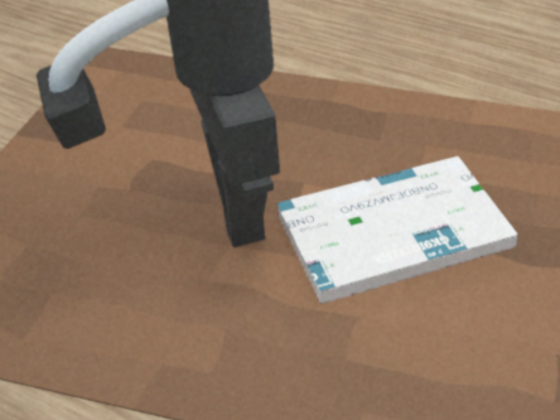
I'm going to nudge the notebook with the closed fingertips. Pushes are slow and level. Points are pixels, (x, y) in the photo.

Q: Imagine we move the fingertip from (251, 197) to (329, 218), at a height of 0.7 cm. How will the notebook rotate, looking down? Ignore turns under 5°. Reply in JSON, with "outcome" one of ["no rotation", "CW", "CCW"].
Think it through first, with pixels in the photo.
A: In the photo, it goes mostly right.
The center of mass is at (394, 224).
The push's line passes below the center of mass.
Pushing right, below the center of mass, turns it counterclockwise.
Answer: {"outcome": "CCW"}
